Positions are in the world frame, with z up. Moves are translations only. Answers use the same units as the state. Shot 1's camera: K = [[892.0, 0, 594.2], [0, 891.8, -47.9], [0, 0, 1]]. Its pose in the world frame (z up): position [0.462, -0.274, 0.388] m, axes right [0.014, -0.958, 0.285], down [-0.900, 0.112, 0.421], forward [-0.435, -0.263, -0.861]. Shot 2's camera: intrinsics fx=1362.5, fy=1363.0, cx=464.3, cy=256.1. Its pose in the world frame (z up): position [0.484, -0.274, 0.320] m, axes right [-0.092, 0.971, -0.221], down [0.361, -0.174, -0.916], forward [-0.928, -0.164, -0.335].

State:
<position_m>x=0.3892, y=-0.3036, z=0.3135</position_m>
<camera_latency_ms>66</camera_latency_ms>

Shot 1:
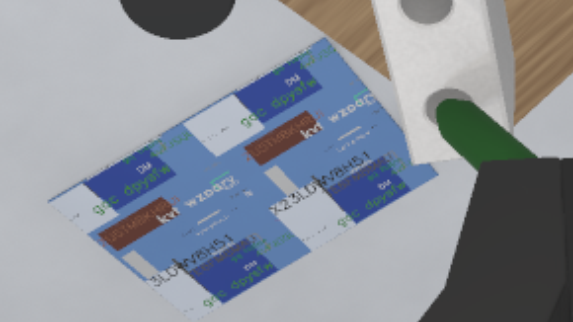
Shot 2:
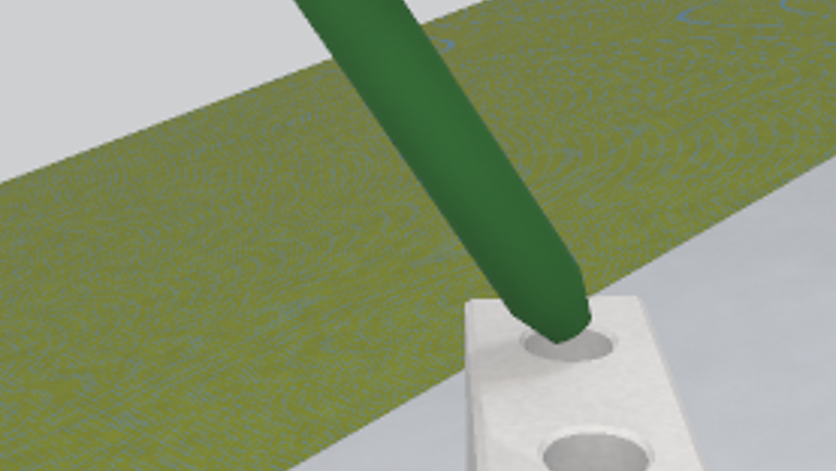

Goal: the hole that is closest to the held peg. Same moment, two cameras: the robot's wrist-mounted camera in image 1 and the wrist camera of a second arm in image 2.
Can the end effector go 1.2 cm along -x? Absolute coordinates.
x=0.3772, y=-0.3036, z=0.3135
